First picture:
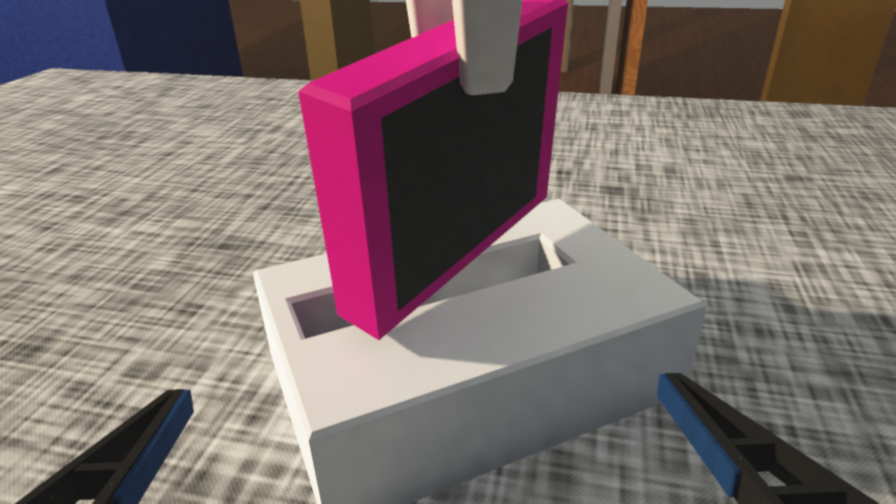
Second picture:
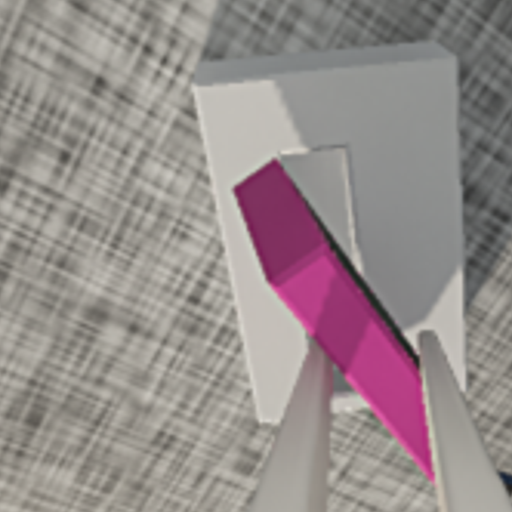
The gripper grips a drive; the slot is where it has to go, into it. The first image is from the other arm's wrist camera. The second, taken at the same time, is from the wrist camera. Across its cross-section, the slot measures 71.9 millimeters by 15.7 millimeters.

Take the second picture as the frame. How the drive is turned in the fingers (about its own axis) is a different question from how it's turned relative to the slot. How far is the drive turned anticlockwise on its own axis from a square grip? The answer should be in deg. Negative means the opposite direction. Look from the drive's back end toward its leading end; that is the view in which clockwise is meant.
+27
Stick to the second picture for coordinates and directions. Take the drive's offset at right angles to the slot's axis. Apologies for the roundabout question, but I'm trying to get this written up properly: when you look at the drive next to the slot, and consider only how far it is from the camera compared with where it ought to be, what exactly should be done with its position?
Move it farther from the camera
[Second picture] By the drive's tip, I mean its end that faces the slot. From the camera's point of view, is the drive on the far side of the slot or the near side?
The near side
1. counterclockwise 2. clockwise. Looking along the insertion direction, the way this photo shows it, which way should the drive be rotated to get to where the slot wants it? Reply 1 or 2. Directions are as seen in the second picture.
2
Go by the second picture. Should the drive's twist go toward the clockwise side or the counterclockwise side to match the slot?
clockwise
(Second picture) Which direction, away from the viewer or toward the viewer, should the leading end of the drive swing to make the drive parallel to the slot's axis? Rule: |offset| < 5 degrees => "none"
none
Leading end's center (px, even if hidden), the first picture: (454, 253)
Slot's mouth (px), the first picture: (436, 279)
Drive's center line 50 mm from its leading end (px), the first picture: (453, 62)
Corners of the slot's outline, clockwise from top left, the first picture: (290, 299), (539, 235), (570, 261), (304, 335)
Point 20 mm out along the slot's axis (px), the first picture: (433, 210)
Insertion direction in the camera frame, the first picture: [0.02, 0.85, 0.52]
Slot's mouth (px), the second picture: (331, 283)
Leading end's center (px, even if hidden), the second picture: (331, 275)
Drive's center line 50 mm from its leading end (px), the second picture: (384, 373)
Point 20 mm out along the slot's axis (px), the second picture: (338, 315)
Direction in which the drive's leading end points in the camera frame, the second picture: [-0.31, -0.51, 0.80]
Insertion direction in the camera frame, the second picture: [-0.19, -0.49, 0.85]
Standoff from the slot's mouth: 6.6 mm
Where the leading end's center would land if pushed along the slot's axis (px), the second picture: (329, 265)
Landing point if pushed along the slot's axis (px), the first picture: (454, 274)
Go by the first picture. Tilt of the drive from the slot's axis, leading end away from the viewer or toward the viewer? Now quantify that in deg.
Away, 8 degrees
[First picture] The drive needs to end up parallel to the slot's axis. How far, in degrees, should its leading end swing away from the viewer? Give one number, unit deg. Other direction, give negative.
-8
